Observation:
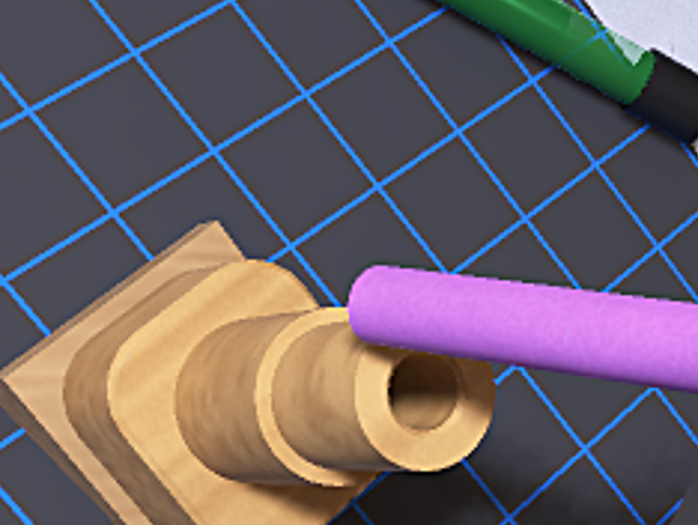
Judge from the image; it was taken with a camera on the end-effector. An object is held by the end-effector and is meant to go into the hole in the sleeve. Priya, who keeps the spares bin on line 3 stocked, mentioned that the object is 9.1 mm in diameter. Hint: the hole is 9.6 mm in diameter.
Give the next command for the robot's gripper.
Swing the object's tail end 10.3 degrees toward the top of the picture and 14.6 degrees nearer to the camera, pivoting on its leading end. Move the object 10.7 mm toward the bottom of the picture and 8.0 mm further from the camera. Then guide it straight in.
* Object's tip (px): (378, 304)
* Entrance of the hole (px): (427, 391)
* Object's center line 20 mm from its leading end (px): (510, 323)
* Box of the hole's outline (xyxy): [391, 351, 461, 430]
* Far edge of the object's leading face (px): (407, 301)
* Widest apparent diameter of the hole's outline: 79 px
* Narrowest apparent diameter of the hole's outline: 70 px
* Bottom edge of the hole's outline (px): (430, 430)
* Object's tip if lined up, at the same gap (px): (446, 390)
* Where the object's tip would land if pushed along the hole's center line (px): (358, 307)
